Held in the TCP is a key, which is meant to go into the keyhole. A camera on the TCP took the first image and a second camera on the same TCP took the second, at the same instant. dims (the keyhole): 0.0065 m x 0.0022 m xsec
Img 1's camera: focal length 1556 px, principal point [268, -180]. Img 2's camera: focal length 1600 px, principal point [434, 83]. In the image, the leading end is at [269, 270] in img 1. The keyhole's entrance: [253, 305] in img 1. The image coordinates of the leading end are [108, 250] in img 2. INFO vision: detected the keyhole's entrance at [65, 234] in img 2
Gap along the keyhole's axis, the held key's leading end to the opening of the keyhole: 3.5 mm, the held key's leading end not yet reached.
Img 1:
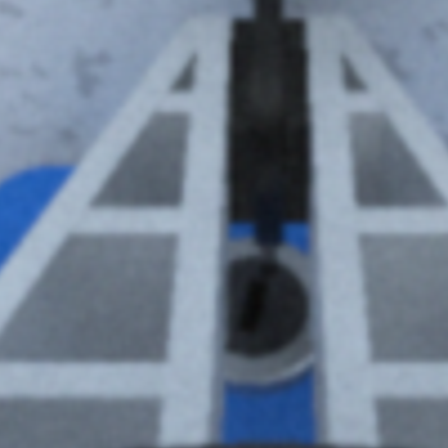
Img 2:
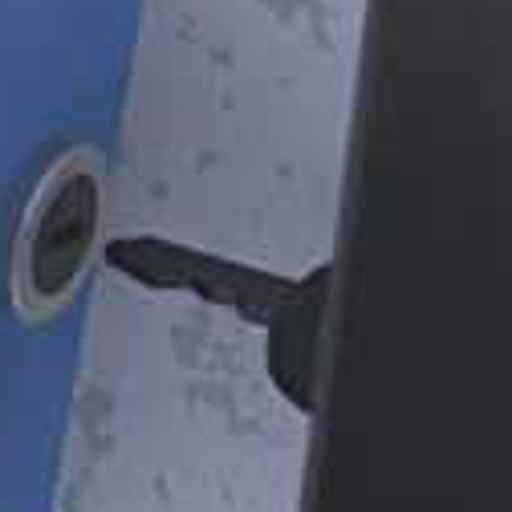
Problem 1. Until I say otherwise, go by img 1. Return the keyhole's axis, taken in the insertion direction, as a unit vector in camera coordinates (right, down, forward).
[0.00, 0.73, 0.68]
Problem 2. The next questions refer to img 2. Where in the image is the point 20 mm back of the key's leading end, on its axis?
[299, 309]
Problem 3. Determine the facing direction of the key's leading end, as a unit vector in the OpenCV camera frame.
[-0.94, -0.25, 0.24]
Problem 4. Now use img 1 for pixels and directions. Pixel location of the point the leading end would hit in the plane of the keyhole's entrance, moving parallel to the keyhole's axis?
[269, 287]
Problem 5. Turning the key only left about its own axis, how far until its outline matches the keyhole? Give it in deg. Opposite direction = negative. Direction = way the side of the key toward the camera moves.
+13
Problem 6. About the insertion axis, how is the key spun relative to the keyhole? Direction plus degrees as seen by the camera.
CCW 13°
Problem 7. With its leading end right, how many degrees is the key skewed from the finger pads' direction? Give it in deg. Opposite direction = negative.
0
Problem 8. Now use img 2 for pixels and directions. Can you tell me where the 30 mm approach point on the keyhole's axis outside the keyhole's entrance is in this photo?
[357, 326]
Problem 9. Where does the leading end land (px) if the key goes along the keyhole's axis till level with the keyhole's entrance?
[77, 240]
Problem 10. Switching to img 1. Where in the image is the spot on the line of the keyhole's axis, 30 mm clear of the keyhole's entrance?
[251, 144]
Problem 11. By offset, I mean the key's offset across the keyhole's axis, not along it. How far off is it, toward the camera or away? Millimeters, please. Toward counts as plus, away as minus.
-2 mm
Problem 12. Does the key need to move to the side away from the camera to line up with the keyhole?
No
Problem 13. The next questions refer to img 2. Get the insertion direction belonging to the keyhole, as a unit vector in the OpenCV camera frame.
[-0.94, -0.25, 0.24]
